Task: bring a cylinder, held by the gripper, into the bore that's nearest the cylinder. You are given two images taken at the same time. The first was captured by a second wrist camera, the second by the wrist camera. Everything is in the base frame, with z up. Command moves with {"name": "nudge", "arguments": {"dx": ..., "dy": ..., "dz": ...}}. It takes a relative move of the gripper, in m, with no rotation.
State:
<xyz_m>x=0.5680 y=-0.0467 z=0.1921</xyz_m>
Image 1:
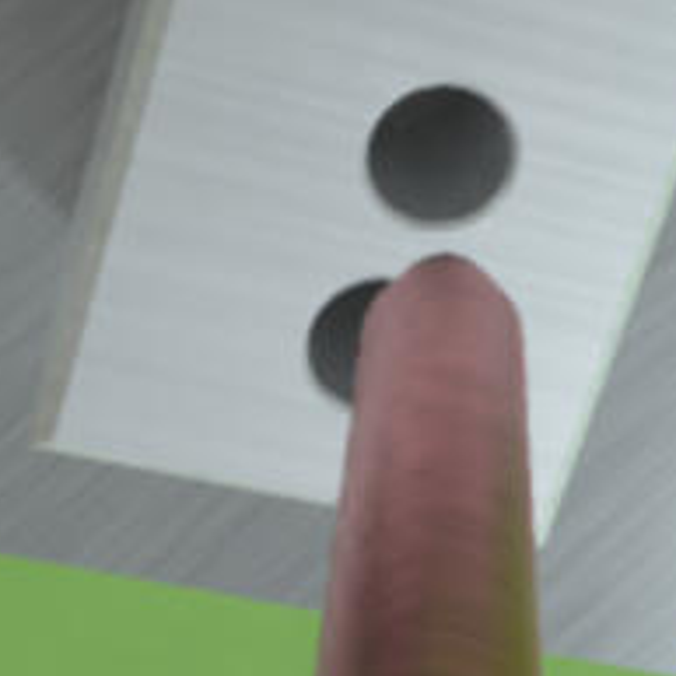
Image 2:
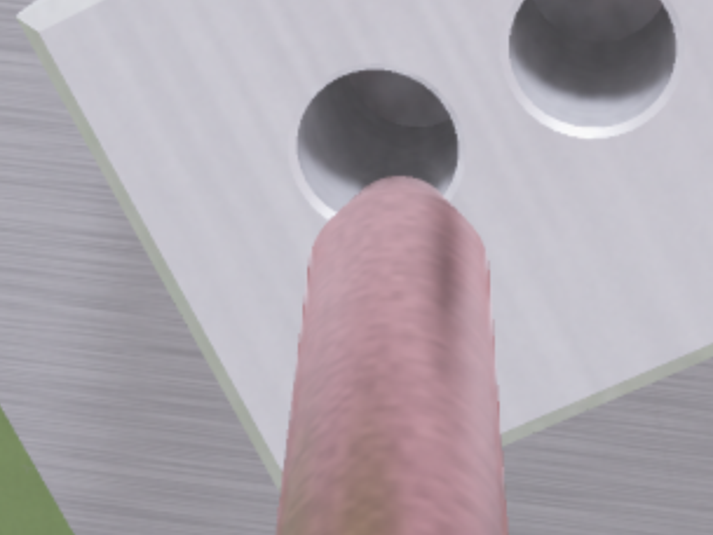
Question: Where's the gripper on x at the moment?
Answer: 0.5680
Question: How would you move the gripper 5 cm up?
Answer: {"name": "nudge", "arguments": {"dx": 0.0000, "dy": 0.0000, "dz": 0.0500}}
